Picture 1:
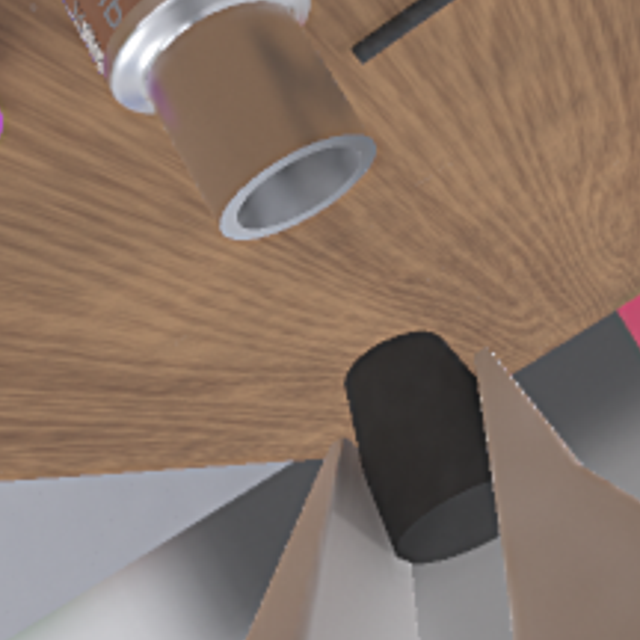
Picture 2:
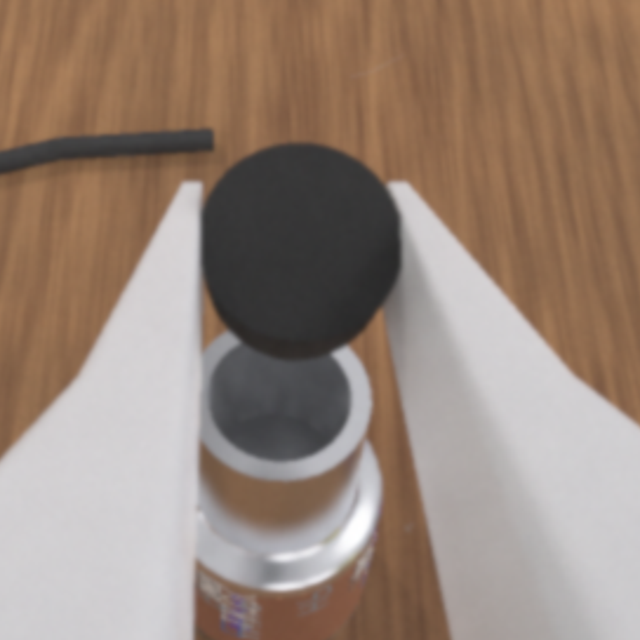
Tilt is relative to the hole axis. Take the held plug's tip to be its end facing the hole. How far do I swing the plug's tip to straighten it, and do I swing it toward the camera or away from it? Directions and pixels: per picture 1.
19°, toward the camera
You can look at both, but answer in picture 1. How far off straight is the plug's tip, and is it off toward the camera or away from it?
19°, away from the camera
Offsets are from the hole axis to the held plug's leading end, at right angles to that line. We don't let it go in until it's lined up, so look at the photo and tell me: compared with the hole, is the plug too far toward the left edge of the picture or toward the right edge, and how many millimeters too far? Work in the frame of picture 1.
Toward the left edge, 1 mm
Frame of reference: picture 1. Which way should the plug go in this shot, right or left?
It should go right.
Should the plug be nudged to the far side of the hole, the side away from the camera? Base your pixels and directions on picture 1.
Yes
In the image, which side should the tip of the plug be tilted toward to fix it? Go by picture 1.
Left
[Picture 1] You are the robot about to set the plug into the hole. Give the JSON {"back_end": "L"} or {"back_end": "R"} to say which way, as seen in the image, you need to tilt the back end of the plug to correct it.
{"back_end": "R"}
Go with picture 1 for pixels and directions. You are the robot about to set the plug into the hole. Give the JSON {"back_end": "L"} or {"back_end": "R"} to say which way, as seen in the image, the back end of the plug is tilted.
{"back_end": "L"}
